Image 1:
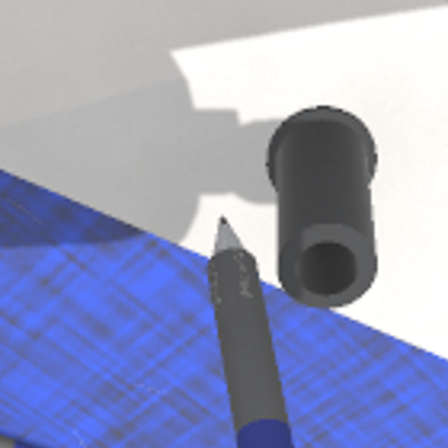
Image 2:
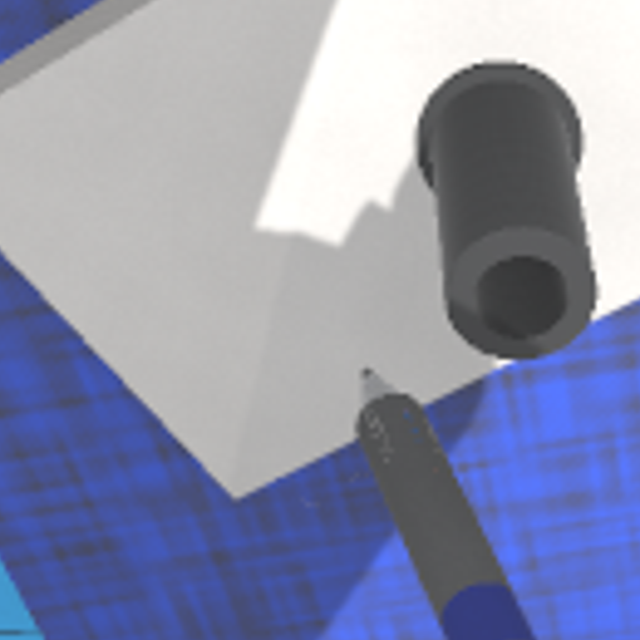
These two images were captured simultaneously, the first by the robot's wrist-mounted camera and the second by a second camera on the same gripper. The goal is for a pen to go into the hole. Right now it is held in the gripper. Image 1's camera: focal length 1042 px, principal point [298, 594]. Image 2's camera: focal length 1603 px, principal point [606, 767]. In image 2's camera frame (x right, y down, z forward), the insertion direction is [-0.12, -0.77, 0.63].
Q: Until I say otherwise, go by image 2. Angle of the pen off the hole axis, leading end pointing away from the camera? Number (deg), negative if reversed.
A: 1

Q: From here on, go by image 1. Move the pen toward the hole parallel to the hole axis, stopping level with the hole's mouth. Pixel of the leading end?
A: [222, 216]

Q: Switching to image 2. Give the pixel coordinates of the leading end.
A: [366, 370]

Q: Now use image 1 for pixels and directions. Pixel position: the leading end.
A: [222, 217]

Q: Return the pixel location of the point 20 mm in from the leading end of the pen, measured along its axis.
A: [238, 305]

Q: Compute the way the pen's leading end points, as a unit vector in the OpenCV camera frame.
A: [-0.17, -0.89, 0.43]

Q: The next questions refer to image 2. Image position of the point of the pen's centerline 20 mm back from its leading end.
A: [410, 466]

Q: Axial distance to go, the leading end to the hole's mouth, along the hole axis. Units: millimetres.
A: 0 mm

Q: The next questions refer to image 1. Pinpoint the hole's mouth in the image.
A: [327, 269]

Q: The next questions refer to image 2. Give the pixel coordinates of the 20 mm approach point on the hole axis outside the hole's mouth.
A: [536, 400]

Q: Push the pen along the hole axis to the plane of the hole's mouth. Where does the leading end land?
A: [365, 369]

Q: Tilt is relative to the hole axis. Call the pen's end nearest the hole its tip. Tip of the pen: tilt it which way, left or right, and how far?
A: 14° to the right

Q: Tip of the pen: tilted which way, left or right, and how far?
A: 14° to the left

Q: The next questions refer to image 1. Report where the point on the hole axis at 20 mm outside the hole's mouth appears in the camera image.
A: [330, 340]

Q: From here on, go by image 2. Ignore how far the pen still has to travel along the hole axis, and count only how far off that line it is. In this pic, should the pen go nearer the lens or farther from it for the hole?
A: Nearer

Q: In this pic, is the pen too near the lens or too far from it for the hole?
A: Too far

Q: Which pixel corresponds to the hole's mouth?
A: [521, 298]
